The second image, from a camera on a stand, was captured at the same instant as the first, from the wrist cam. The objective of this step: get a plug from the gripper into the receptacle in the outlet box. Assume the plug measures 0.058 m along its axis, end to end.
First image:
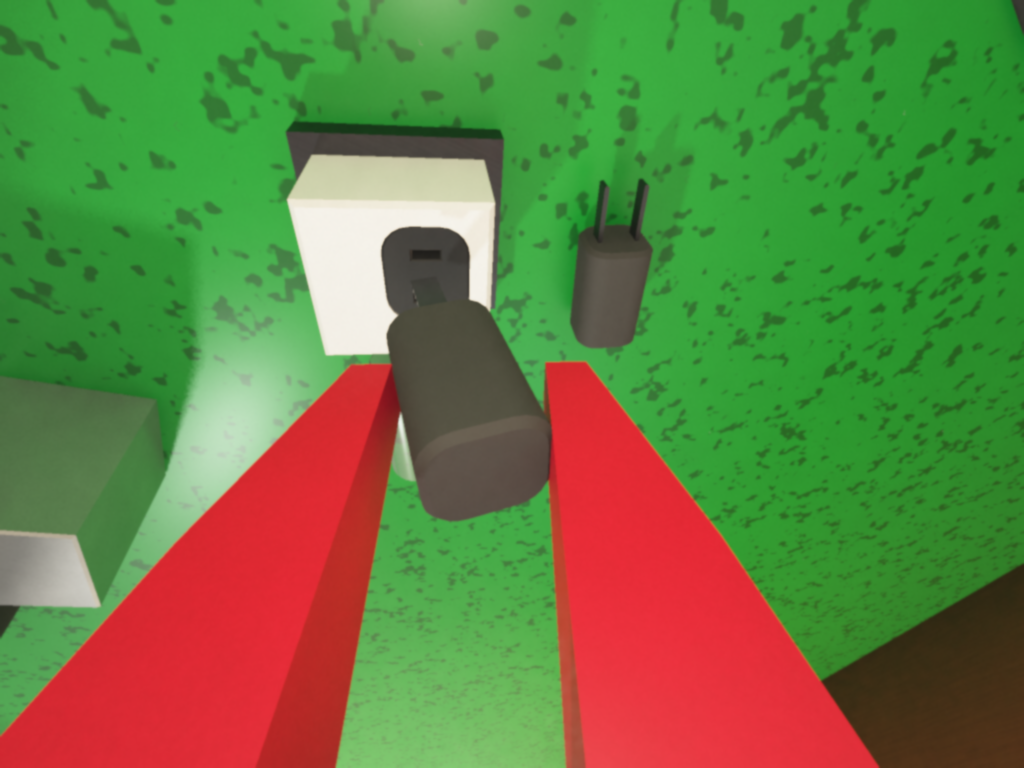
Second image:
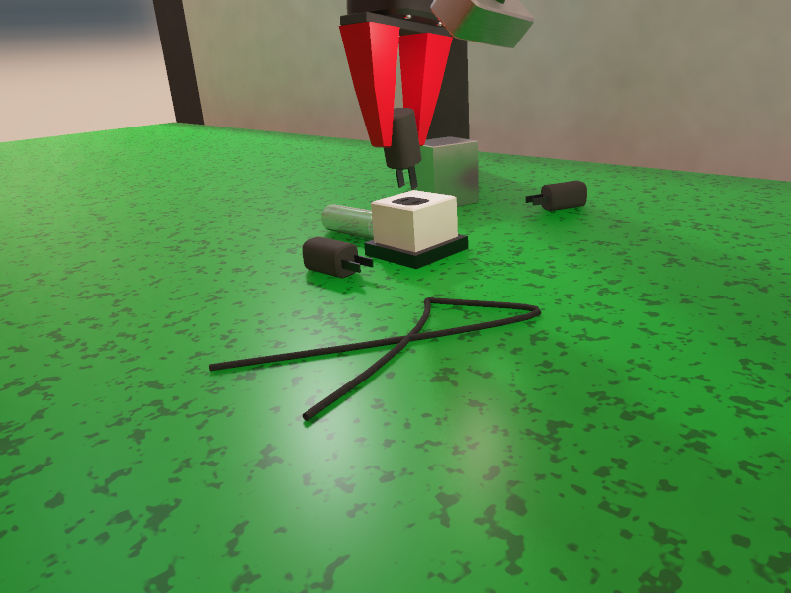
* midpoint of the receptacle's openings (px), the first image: (427, 277)
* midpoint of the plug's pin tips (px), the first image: (427, 302)
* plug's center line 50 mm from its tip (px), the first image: (478, 444)
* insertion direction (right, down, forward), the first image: [-0.13, -0.67, 0.73]
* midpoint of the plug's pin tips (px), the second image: (408, 187)
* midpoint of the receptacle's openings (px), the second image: (410, 200)
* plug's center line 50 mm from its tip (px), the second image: (397, 122)
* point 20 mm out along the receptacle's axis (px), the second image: (408, 174)
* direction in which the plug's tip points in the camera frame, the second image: [0.16, 0.85, 0.50]
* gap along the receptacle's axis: 10.2 mm
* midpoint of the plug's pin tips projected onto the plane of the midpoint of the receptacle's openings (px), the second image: (409, 200)
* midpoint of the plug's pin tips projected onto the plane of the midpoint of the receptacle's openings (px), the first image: (427, 282)
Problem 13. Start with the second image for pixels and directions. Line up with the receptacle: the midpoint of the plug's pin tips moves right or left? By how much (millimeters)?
right, 0.9 mm
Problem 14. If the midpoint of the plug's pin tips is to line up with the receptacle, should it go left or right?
right
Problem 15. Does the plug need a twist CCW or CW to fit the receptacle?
It needs a 5° twist CW.
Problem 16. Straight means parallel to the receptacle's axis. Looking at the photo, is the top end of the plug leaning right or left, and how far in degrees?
Left, 6°
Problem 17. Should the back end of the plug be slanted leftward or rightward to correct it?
It should be slanted rightward.
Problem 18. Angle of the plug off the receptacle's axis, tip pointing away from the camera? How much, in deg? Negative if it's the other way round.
9
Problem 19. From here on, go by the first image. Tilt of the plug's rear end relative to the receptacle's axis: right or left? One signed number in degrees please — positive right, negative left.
10
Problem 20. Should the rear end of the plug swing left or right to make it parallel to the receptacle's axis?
left
